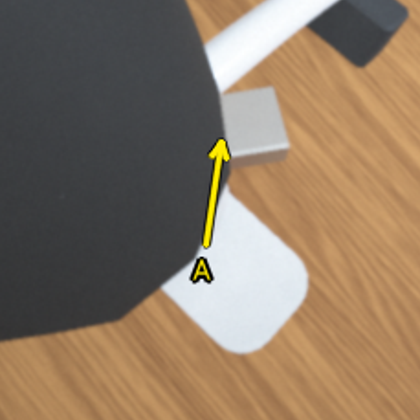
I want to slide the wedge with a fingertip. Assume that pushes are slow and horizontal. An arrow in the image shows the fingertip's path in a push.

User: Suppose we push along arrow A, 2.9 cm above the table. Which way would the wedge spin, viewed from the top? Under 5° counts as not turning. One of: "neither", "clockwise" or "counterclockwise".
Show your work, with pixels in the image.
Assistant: The push goes from (206, 244) to (221, 142).
In the image, it goes mostly up.
The center of mass is at (242, 135). Projected to the push's height, it's at (241, 130).
The push's line passes left of the center of mass.
Pushing up, left of the center of mass, turns it clockwise.
Answer: clockwise
